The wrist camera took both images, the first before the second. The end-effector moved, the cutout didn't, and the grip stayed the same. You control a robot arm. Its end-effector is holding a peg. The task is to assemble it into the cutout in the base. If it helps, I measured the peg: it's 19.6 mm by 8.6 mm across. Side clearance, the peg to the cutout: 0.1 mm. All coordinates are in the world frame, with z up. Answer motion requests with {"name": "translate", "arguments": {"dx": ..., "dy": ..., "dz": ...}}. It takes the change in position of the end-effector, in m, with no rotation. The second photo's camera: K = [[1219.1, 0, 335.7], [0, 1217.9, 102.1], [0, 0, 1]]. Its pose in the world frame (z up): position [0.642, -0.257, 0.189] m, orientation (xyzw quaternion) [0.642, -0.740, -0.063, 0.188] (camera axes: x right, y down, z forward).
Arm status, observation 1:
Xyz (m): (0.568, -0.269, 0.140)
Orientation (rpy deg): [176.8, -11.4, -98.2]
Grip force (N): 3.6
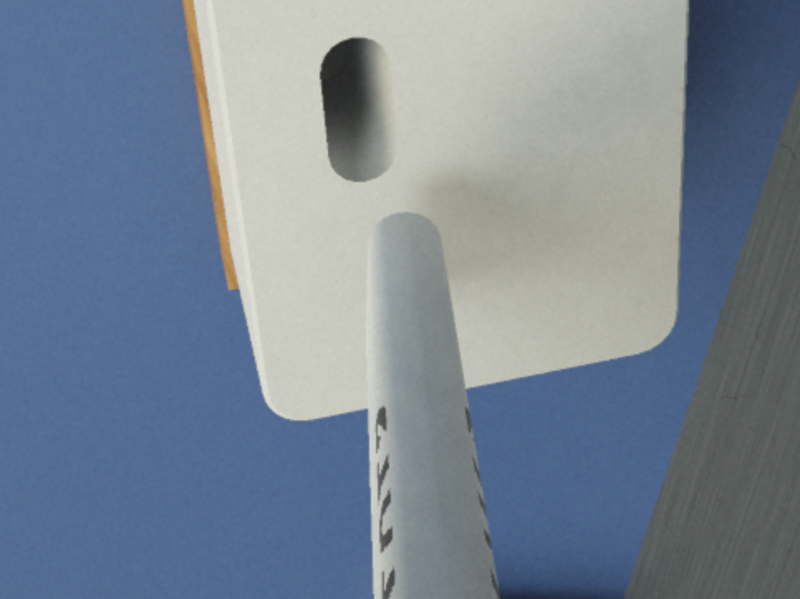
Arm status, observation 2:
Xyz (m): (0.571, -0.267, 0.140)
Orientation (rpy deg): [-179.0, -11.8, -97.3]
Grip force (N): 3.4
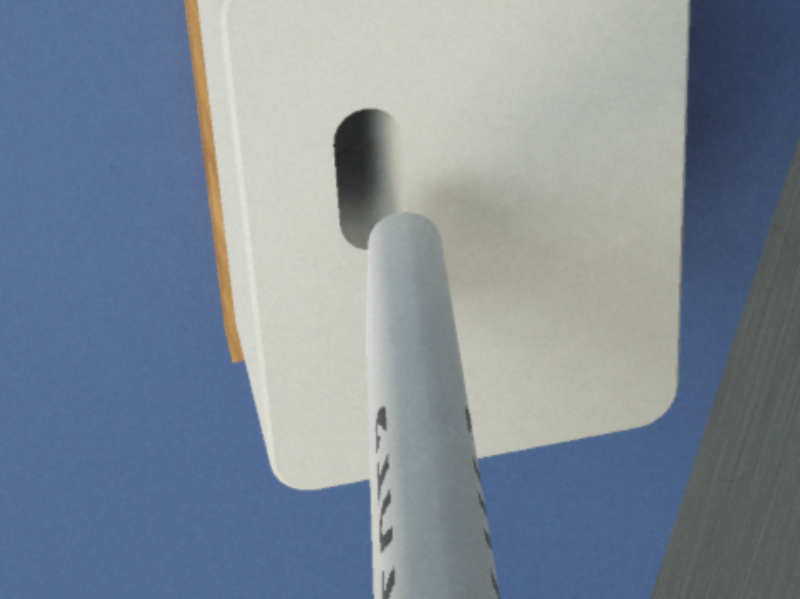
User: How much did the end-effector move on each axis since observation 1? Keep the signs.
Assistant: (0.003, 0.002, 0.000)

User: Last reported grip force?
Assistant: 3.4 N

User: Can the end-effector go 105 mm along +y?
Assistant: {"name": "translate", "arguments": {"dx": 0.000, "dy": 0.105, "dz": 0.000}}

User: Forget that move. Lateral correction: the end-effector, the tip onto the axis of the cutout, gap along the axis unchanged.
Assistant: {"name": "translate", "arguments": {"dx": 0.007, "dy": 0.000, "dz": 0.000}}
